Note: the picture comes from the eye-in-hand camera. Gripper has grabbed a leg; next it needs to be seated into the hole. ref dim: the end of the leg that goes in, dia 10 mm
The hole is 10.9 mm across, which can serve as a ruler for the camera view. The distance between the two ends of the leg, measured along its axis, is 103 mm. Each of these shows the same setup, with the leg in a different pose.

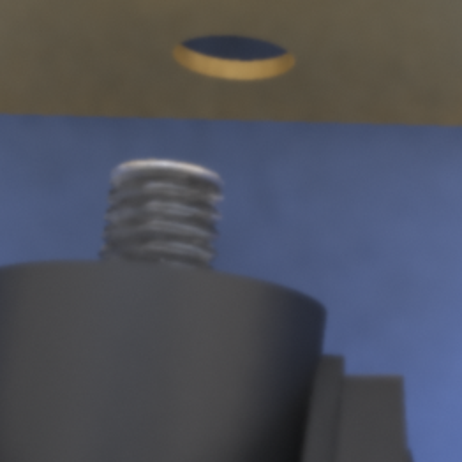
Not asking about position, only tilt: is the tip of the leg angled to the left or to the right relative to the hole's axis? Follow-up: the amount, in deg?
1 degree right

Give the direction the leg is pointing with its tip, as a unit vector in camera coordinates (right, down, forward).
[0.04, -0.91, 0.41]

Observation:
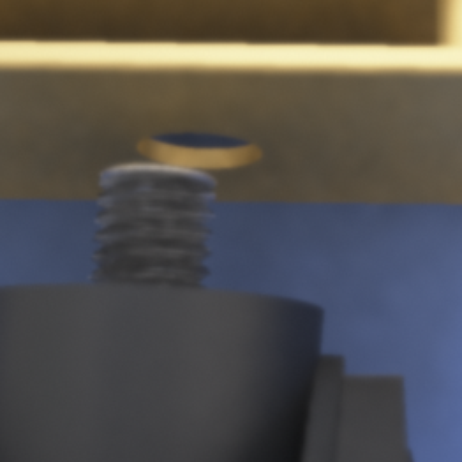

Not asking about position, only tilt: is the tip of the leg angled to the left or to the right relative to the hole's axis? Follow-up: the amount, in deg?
0 degrees

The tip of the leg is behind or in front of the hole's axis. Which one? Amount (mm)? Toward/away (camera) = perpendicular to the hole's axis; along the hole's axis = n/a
2 mm in front

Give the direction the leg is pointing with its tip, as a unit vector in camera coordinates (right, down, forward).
[0.02, -0.95, 0.32]

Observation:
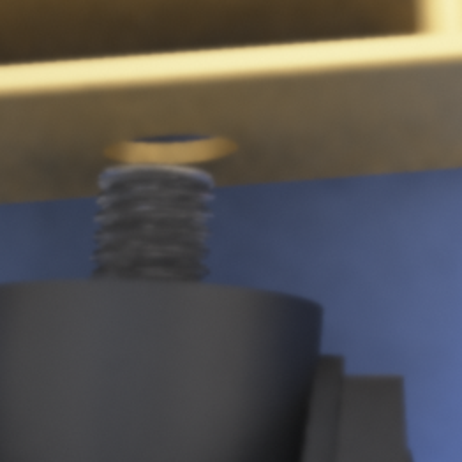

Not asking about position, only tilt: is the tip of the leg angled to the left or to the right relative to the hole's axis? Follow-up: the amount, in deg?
6 degrees right

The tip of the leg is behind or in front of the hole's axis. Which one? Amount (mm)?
4 mm behind

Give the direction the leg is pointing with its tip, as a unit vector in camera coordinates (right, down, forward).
[0.01, -0.94, 0.34]

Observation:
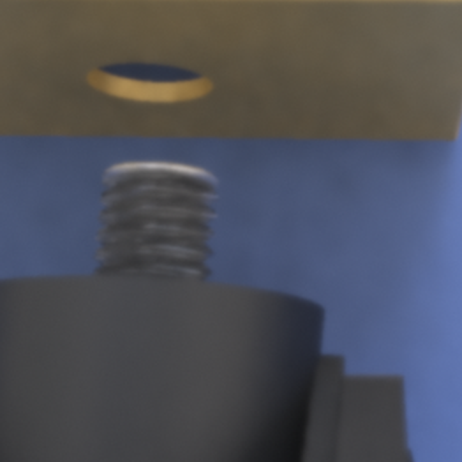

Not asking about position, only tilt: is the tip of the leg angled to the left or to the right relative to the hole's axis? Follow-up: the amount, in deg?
1 degree right

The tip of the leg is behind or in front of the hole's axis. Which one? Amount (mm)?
1 mm in front

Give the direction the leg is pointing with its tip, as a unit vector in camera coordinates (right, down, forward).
[0.02, -0.94, 0.35]

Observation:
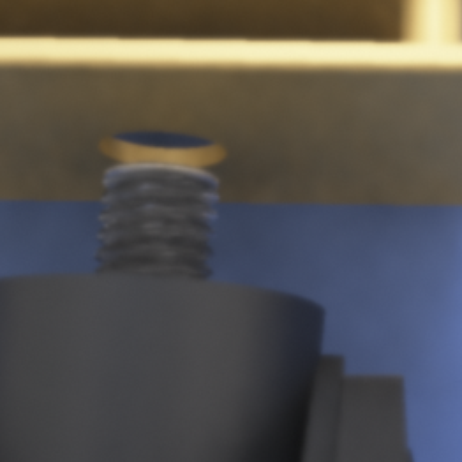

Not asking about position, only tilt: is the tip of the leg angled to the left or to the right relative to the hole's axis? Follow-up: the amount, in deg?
1 degree right

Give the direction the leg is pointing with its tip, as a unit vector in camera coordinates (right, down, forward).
[0.03, -0.93, 0.36]

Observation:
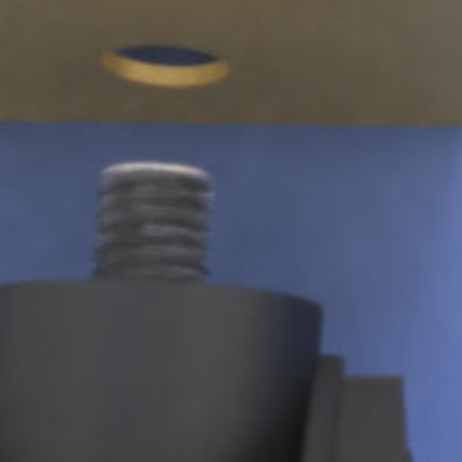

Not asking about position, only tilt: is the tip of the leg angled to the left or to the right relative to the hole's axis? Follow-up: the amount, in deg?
0 degrees

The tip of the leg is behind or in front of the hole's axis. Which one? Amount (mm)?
0 mm

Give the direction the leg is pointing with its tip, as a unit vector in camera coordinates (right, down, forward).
[0.01, -0.94, 0.34]
